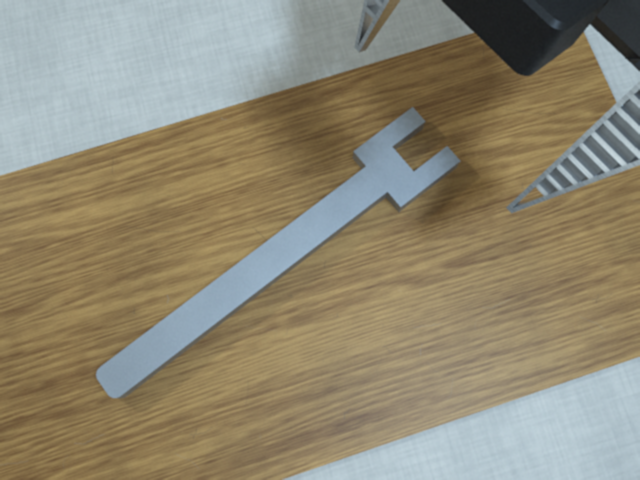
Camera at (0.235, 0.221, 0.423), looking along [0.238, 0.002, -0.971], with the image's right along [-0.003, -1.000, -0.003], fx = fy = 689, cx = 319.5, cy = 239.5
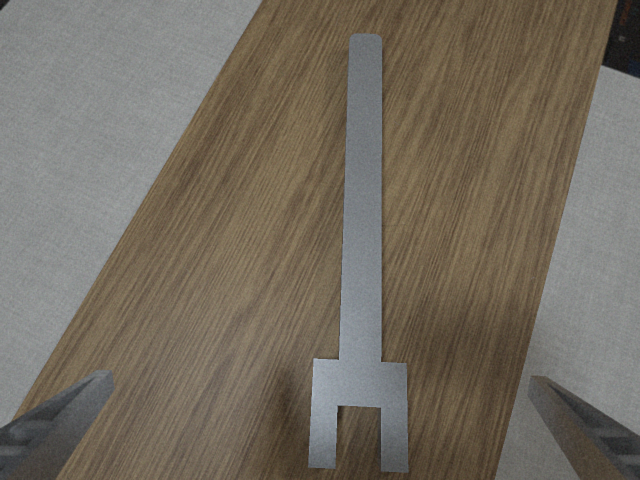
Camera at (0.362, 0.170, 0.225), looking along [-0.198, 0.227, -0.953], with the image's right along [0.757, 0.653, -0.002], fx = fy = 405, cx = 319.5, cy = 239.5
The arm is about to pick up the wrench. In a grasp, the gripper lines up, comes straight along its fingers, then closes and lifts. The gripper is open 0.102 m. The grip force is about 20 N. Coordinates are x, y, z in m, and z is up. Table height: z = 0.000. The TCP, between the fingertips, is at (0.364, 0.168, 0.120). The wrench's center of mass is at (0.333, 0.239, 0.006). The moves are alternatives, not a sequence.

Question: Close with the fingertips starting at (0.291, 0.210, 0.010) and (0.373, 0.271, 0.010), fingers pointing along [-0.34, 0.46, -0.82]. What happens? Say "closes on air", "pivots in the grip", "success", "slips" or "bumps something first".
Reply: success

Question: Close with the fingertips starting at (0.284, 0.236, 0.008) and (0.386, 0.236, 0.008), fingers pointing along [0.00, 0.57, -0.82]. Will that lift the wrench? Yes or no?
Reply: No

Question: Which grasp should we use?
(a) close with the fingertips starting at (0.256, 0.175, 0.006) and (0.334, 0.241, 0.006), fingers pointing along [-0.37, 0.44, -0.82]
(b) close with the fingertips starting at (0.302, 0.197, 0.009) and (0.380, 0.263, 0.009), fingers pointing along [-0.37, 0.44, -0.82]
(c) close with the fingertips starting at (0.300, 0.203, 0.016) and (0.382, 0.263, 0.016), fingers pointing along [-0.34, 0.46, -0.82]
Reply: (b)

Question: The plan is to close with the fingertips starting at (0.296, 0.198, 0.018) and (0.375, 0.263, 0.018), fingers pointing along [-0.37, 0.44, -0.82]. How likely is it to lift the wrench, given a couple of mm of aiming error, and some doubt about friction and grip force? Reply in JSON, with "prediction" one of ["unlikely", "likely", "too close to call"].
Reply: {"prediction": "unlikely"}

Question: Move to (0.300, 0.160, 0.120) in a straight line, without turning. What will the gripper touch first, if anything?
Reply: Nothing
